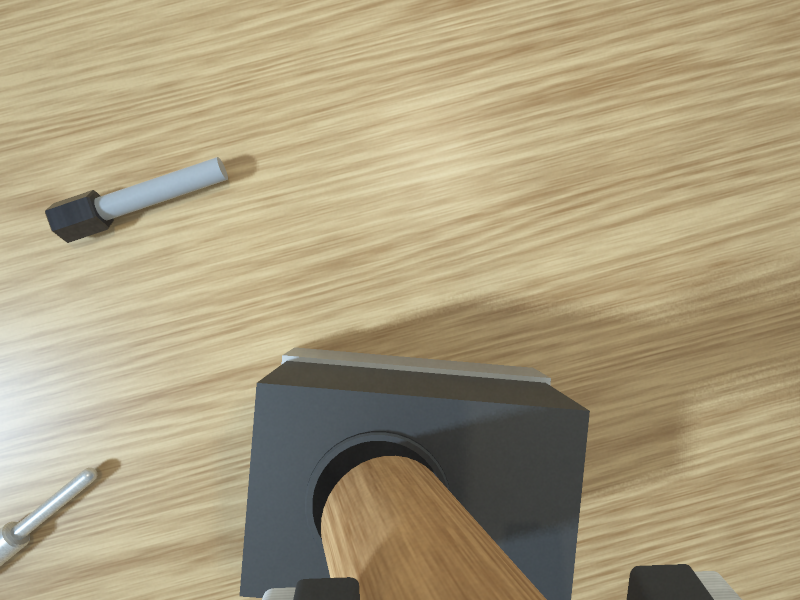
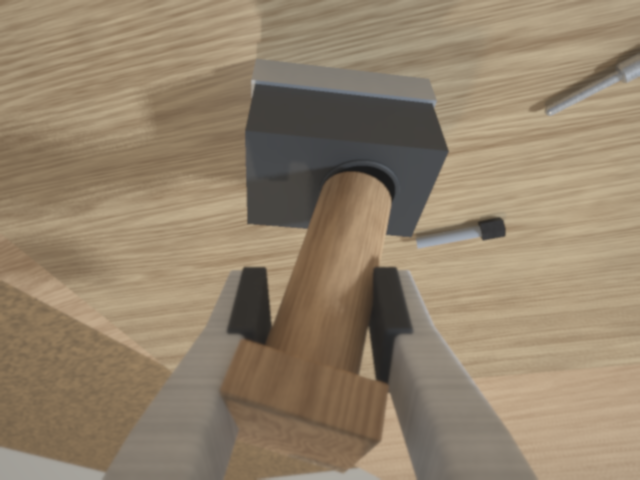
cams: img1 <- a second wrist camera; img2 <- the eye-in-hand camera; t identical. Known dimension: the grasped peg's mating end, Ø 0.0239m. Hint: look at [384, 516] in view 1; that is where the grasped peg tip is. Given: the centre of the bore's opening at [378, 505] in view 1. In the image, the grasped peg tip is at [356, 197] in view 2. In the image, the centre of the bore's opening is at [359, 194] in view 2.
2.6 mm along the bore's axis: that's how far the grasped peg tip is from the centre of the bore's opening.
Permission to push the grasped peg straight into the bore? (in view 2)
No. Swing the grasped peg's rear end 13.6 deg right and 2.4 deg farther from the camera, pivoting on its tip. Shift the grasped peg 1.1 mm right and 1.1 mm farther from the camera. Then push it straight in.
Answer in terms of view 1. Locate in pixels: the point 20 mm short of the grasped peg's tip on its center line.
[415, 575]
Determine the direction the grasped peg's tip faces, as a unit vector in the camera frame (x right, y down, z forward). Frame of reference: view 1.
[-0.25, -0.03, 0.97]
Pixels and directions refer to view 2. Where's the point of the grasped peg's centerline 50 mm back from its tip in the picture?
[321, 322]
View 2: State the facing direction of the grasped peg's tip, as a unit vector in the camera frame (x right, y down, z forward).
[0.24, -0.73, 0.65]
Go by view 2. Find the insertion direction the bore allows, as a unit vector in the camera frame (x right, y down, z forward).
[0.00, -0.75, 0.66]
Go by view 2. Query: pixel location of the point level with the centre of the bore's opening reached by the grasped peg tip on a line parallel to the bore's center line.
[355, 191]
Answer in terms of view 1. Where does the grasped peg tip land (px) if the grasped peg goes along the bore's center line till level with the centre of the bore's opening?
[384, 510]
